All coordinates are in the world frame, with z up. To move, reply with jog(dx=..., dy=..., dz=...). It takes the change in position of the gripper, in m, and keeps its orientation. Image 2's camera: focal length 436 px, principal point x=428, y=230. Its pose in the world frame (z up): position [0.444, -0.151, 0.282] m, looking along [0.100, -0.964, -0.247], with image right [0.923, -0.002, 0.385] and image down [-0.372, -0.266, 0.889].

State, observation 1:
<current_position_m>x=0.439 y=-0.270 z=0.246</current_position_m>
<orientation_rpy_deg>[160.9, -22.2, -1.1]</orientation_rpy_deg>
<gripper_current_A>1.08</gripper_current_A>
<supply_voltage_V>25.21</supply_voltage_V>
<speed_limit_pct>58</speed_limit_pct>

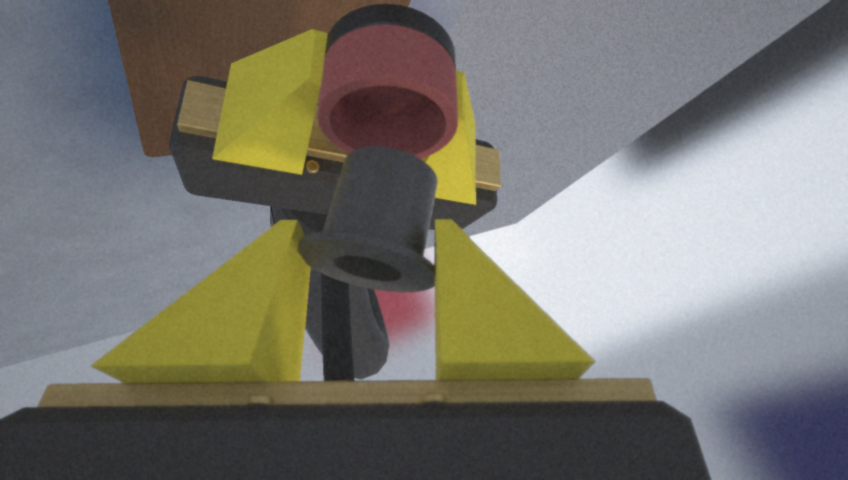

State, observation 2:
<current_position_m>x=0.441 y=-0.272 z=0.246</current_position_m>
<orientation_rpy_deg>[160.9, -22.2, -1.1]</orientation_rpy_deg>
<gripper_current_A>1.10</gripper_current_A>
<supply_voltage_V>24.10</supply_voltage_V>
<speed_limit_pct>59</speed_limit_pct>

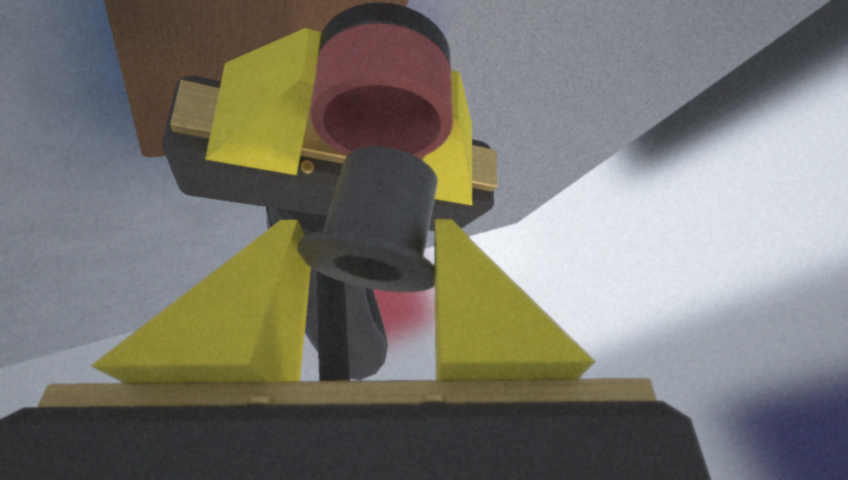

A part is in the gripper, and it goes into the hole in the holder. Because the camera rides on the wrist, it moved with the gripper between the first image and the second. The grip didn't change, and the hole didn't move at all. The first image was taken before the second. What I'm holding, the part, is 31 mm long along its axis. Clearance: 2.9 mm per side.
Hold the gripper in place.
jog(dx=0.000, dy=0.000, dz=0.000)

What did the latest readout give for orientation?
[160.9, -22.2, -1.1]
